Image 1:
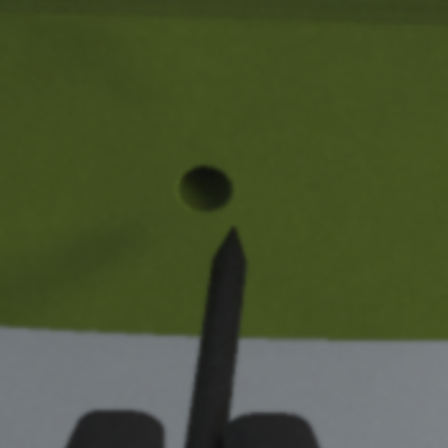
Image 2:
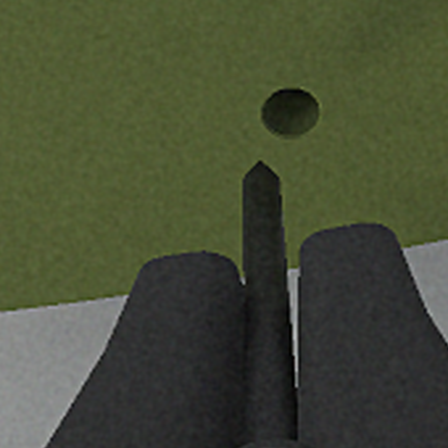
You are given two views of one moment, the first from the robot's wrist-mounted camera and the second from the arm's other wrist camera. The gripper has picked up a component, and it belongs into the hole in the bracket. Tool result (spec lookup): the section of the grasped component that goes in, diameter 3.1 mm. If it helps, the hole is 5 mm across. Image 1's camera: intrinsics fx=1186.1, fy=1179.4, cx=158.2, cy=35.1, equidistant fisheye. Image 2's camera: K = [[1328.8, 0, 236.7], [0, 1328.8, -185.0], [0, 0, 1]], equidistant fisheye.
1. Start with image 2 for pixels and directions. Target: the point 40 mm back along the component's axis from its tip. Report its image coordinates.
(272, 426)

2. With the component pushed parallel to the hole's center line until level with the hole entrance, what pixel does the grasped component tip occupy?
(261, 121)

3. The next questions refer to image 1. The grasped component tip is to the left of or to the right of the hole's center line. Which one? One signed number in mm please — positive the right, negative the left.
+2.8

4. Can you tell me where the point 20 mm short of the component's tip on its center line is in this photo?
(211, 398)

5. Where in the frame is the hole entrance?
(204, 190)

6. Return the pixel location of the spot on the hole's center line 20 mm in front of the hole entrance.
(198, 314)

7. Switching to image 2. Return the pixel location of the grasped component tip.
(260, 163)

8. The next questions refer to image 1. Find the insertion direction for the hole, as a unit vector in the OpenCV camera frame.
[0.06, -0.38, 0.92]

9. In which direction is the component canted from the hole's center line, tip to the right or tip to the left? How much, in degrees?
right, 4.3°

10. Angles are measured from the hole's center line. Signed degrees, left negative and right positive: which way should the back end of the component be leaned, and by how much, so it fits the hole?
+4.3°

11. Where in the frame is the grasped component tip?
(233, 228)

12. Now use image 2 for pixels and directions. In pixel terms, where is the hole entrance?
(291, 113)

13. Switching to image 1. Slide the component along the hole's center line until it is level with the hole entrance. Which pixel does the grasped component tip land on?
(233, 189)

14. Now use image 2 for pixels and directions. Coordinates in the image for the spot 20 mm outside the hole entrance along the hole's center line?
(292, 247)

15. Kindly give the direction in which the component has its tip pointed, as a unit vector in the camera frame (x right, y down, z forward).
[0.00, -0.13, 0.99]

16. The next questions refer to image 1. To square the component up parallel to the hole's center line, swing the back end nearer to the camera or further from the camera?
nearer

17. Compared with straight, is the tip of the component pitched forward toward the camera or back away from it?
The tip is pitched forward toward the camera.
